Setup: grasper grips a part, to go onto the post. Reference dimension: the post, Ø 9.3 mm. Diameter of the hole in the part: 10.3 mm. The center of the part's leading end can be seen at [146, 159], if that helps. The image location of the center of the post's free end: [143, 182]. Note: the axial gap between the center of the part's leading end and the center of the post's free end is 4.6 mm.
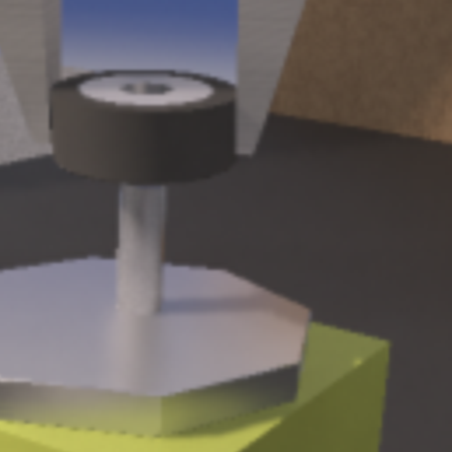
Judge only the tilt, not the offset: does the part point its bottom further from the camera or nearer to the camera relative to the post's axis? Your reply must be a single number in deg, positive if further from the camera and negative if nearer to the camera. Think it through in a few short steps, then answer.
If it were straight, the part would be seen about 78° from end-on
It's seen about 74° from end-on
Its top leans 78 - 74 = 4° nearer to the camera, so its bottom points further from the camera
=> 4

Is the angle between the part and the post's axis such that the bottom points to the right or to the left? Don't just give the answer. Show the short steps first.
Bottom at [146, 159]
10 mm back along its center line: [146, 109]
If it were straight, that would be at [148, 108]
The difference has a component of 2.1 px to the left
At about 5.18 px/mm, that's 2.1 / 5.18 = 0.4 mm
Its top leans asin(0.4 / 10) = 2° that way, so its bottom points to the right
=> Right

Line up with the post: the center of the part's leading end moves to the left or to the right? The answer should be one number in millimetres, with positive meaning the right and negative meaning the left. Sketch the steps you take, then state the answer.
Bottom at [146, 159], post at [143, 182]
Gap along the axis ≈ 4.6 mm
Pushed straight on, it lands at [145, 182]
Its miss has a component of 2.1 px to the right
Scale that way ≈ 5.07 px/mm
Offset = 2.1 / 5.07 = 0.4 mm
=> -0.4

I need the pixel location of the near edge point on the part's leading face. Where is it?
[146, 186]

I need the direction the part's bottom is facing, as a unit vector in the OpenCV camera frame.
[-0.04, 0.92, 0.39]

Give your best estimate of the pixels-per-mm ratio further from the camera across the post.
1.1

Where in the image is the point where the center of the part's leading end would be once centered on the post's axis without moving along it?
[144, 159]
